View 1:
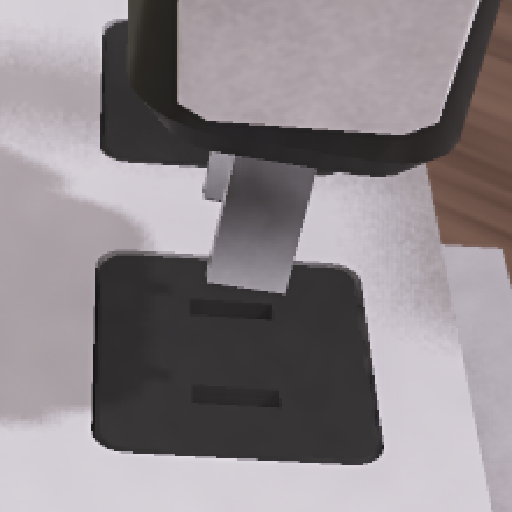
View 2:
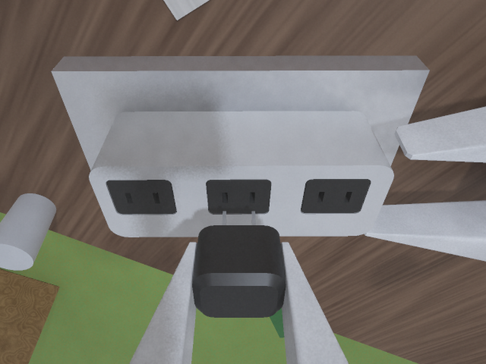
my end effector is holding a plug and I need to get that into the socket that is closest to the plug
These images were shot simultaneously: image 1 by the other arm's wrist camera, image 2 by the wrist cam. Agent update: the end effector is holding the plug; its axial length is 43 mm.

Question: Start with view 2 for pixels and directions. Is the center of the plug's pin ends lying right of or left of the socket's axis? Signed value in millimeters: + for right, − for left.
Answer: 0.1
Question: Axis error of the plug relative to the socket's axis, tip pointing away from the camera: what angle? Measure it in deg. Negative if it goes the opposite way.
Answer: 6
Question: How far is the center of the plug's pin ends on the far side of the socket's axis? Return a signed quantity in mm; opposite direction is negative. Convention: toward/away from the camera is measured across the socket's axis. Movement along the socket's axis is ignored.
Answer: 0.3
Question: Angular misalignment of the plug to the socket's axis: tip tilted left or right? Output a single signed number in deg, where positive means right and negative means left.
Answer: 0
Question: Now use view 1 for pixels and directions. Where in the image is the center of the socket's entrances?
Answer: (233,351)
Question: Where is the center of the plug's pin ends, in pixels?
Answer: (241,243)
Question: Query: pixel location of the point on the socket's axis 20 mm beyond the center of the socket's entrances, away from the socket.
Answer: (257,142)
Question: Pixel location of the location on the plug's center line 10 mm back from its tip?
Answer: (267,135)
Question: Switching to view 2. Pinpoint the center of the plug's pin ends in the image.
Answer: (239,215)
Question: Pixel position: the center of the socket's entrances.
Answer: (238,197)
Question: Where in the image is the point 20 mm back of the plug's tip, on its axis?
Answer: (239,250)
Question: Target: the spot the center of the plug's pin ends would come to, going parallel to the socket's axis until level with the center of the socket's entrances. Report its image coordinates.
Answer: (238,198)
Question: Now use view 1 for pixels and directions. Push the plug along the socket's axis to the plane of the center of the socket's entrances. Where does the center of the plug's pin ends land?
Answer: (229,352)
